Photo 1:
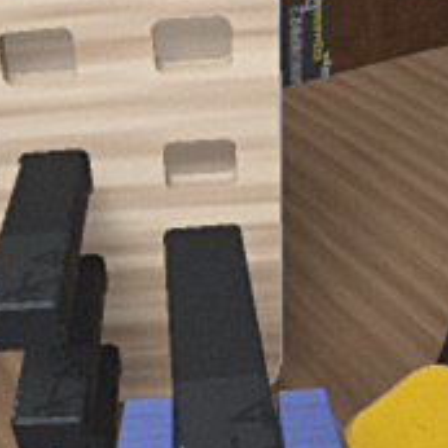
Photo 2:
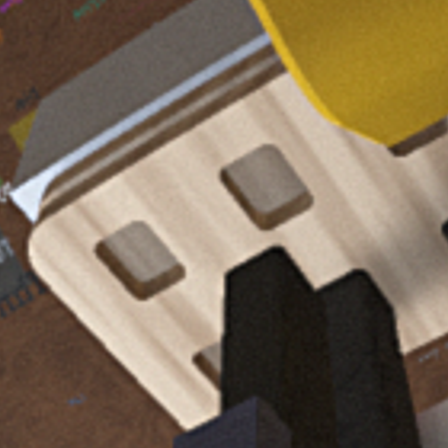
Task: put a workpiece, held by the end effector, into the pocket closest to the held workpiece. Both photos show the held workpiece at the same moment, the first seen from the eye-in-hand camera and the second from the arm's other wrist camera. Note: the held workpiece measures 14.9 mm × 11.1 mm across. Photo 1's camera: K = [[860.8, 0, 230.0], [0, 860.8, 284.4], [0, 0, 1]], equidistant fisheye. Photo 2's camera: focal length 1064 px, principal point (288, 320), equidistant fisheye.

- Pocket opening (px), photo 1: (200, 164)
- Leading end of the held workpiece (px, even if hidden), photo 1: (203, 247)
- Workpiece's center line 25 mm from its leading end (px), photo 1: (213, 331)
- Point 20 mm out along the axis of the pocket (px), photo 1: (202, 213)
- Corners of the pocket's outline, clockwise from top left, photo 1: (161, 142), (235, 138), (237, 186), (166, 190)
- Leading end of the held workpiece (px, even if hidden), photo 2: (275, 288)
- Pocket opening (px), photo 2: (266, 188)
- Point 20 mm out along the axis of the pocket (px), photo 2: (271, 248)
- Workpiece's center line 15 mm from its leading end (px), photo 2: (277, 345)
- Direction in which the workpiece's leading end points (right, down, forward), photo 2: [-0.03, -0.58, 0.82]
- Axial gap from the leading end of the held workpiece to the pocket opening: 31.6 mm
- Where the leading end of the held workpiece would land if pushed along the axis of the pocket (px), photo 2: (268, 187)
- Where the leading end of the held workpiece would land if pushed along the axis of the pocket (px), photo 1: (200, 166)

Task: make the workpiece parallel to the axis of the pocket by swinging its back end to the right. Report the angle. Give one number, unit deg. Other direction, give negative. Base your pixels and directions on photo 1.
-3

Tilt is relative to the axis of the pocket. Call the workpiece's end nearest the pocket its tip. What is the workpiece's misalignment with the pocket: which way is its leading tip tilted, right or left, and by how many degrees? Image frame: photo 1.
Left, 3 degrees

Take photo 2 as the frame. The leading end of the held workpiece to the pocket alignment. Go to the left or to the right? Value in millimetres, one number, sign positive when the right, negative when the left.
-0.3

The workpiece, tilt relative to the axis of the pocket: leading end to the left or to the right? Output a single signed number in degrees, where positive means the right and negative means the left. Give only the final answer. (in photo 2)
1
